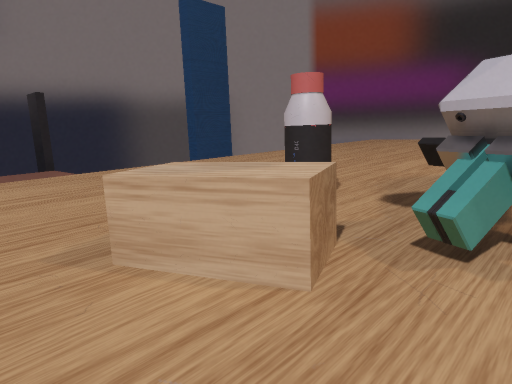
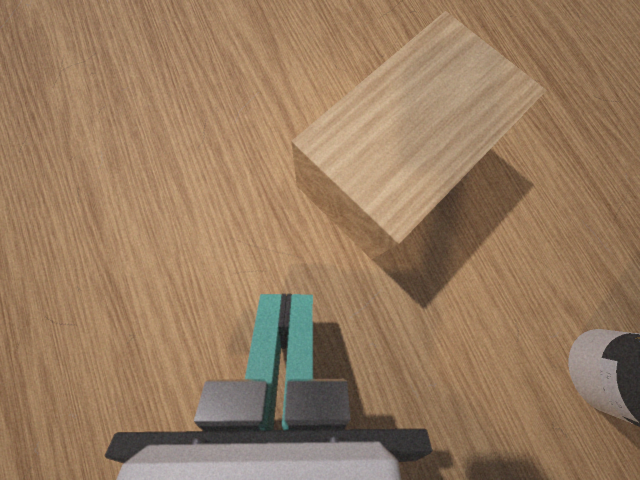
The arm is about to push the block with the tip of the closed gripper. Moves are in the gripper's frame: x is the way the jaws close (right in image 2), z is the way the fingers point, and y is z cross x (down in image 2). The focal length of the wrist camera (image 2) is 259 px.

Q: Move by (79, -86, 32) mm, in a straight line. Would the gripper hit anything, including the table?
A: Yes.
